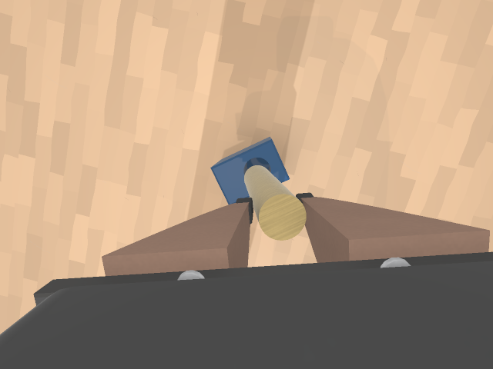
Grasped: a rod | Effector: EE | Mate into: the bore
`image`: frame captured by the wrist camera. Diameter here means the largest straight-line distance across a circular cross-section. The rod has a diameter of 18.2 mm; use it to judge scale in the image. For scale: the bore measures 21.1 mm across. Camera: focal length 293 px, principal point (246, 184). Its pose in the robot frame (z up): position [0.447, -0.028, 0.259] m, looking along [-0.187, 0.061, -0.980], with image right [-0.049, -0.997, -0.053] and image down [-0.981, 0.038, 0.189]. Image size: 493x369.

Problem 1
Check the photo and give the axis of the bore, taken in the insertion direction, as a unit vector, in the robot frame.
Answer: [0.00, 0.00, -1.00]
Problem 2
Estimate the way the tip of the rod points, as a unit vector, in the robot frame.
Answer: [0.00, 0.12, -0.99]
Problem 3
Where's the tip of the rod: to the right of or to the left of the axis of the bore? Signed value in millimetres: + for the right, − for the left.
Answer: 0.5
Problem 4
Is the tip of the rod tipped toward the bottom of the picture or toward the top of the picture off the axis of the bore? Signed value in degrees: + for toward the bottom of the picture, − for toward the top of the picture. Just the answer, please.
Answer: 0
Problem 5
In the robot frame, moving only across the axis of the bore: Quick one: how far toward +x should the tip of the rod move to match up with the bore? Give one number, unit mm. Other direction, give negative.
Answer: 1.2
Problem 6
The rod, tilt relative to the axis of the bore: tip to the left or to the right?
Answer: left
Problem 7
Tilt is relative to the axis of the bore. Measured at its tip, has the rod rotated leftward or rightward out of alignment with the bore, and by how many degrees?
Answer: Leftward, 7°
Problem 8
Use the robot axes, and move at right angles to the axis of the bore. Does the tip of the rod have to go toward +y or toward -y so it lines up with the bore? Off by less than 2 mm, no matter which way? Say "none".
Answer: none
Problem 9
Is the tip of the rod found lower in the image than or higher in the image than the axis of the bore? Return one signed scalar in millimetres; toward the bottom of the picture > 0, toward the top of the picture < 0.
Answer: 1.1
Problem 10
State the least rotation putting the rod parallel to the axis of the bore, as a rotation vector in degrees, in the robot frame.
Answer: [-7, 0, 0]
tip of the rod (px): (257, 178)
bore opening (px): (257, 171)
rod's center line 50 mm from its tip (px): (267, 194)
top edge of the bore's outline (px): (257, 157)
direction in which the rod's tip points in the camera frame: [-0.07, -0.18, 0.98]
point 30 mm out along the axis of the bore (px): (256, 177)
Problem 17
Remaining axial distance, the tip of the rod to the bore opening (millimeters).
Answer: Can't tell exactly from nearly end-on: roughly 10 to 34 mm. A look from the side would help.
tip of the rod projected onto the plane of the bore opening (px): (257, 172)
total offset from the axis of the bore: 1.2 mm
